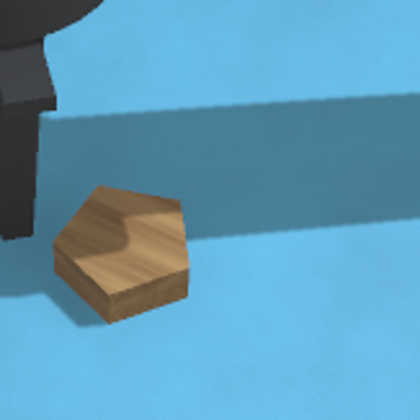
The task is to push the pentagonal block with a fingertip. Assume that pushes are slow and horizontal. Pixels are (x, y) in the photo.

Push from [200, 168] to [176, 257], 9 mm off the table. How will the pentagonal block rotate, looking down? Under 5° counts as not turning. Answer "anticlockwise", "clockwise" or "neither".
clockwise
